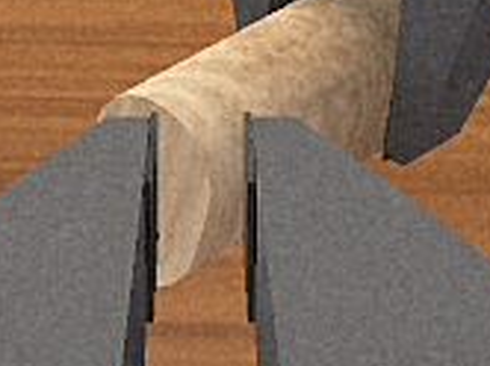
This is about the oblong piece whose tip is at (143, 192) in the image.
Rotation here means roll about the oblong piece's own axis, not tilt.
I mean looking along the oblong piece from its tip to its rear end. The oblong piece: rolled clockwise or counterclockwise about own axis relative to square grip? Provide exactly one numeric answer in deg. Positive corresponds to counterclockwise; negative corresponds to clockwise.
-12

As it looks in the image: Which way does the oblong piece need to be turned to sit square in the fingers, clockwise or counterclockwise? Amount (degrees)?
counterclockwise, 12 degrees
